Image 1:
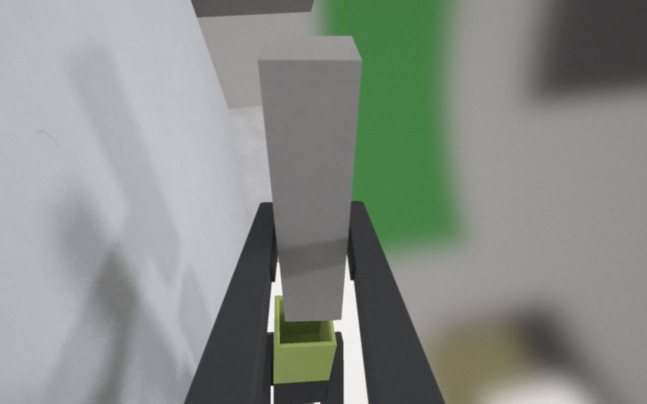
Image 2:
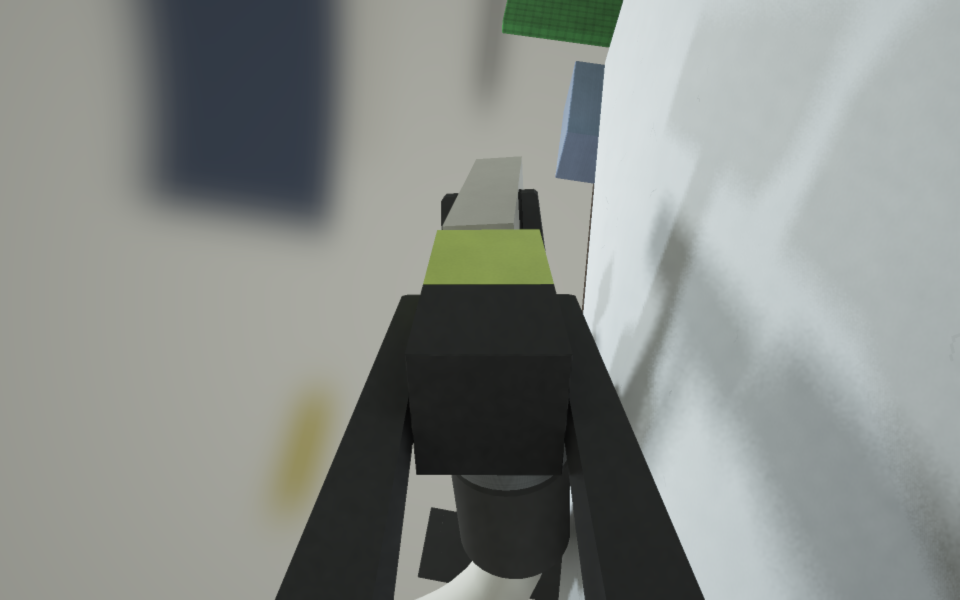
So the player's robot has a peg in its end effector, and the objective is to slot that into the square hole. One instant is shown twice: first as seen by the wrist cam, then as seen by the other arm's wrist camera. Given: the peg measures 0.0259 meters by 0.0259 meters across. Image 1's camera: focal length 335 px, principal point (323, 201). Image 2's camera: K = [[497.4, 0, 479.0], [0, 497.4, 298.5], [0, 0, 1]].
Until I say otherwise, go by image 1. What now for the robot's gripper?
Swing the peg's tail end 5° right, pivoting on its tip. Roll it 4° counterclockwise, as seen from its tail end. Move the peg 3.5 mm left and 3.5 mm away from the camera. Then push it straight in.
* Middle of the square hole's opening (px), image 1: (303, 318)
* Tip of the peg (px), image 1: (313, 297)
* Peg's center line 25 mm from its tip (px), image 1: (312, 262)
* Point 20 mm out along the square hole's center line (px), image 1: (306, 296)
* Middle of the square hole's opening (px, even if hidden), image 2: (488, 276)
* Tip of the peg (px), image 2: (480, 257)
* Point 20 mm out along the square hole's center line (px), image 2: (488, 252)
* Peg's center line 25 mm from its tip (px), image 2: (486, 234)
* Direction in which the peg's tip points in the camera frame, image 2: [-0.10, 0.46, -0.88]
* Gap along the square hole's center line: 24.4 mm
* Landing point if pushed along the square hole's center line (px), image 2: (479, 287)
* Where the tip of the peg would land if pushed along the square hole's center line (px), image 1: (309, 325)
